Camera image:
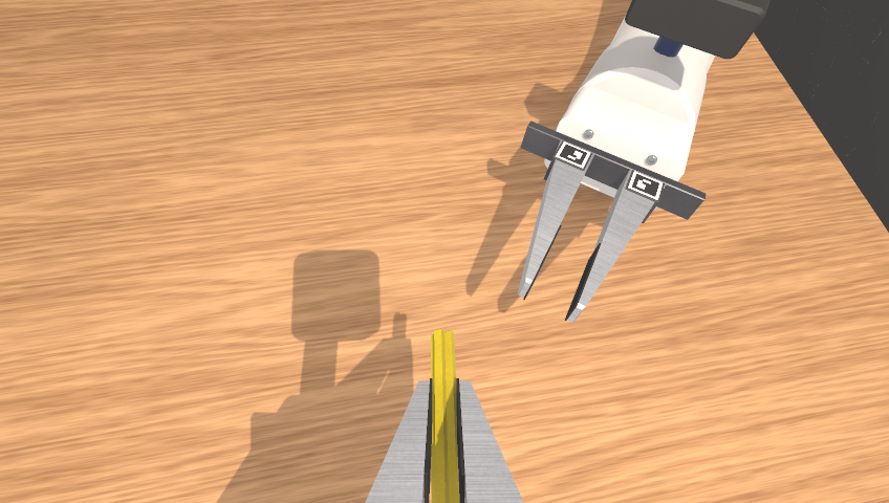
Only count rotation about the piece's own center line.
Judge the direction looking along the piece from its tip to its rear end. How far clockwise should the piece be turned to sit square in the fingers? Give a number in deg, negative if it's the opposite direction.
-25
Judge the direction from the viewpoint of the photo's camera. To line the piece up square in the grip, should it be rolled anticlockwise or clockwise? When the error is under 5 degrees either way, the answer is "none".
Clockwise
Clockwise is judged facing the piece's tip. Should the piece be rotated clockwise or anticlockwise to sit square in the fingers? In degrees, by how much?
Anticlockwise, 25 degrees
